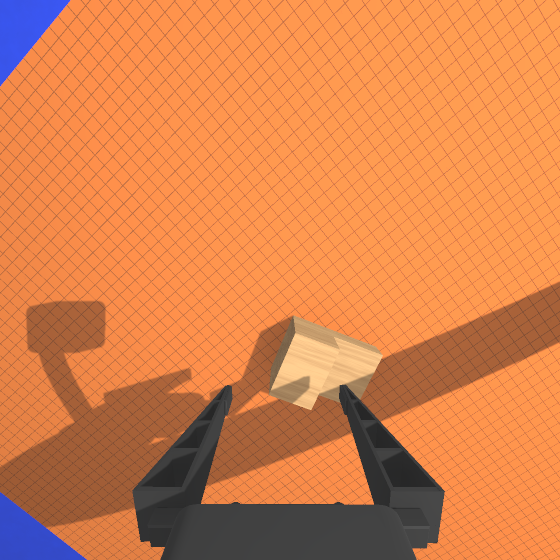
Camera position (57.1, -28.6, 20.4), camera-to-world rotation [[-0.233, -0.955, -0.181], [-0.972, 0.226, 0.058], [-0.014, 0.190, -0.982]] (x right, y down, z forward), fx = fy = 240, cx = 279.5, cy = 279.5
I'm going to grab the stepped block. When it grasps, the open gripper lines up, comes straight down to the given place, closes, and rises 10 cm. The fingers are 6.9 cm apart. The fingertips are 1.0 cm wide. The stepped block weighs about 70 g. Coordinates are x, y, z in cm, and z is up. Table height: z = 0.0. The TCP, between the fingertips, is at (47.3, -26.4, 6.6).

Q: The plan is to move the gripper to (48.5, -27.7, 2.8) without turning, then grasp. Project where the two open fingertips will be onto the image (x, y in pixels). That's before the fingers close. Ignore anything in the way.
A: (254, 344) and (342, 343)

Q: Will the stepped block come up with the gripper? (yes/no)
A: yes

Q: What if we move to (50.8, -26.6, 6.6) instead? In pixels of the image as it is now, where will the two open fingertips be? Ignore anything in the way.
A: (220, 342) and (331, 341)

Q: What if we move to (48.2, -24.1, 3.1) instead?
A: (210, 358) and (298, 357)

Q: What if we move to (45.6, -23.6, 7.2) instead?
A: (195, 430) and (302, 430)

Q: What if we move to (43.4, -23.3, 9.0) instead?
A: (190, 487) and (308, 487)

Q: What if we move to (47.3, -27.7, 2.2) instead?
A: (258, 354) and (342, 354)

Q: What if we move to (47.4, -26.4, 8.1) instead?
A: (226, 407) and (344, 407)

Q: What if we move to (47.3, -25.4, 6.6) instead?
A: (217, 395) and (324, 394)
